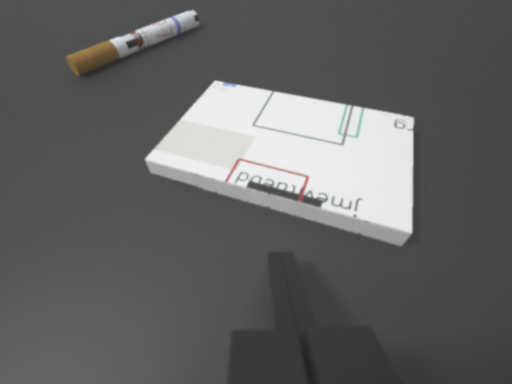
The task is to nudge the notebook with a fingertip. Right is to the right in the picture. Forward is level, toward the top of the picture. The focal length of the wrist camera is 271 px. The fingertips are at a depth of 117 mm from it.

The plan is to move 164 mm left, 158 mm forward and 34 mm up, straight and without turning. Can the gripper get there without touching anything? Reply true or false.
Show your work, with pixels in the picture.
Path of the gripper's tip: (279, 264) to (39, 36)
Height above the table: 8 mm to 42 mm
Nothing is in the way.
Answer: true

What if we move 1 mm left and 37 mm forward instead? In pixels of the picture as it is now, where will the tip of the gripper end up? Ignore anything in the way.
(273, 197)

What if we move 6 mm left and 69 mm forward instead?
(263, 155)
